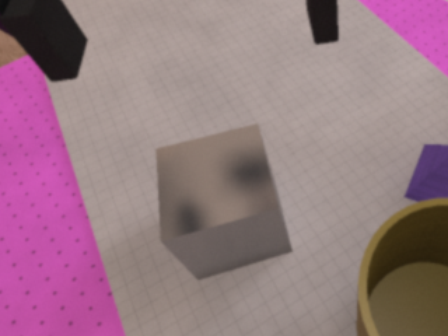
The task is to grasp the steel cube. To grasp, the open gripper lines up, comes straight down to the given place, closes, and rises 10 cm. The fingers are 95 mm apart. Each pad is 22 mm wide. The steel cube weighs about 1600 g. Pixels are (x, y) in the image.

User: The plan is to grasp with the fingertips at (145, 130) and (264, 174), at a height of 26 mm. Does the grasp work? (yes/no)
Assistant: no
